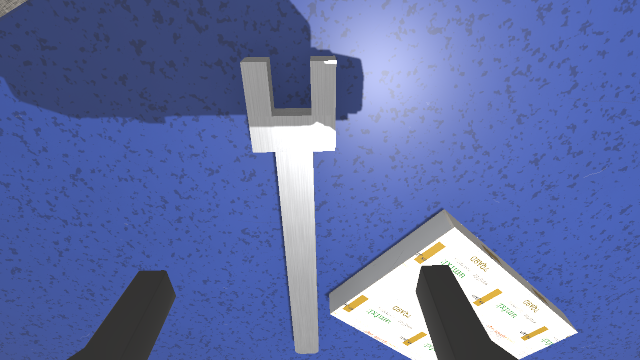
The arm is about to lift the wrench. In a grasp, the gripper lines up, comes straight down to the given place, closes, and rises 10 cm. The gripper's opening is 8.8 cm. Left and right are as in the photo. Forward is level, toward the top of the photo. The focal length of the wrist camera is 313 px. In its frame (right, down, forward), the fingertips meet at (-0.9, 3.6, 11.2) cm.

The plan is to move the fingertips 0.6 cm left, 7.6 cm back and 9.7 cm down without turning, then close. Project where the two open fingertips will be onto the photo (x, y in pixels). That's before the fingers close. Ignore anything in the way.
(239, 247) and (357, 245)

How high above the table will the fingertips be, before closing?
2.1 cm

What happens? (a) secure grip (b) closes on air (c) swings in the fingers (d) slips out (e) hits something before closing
b
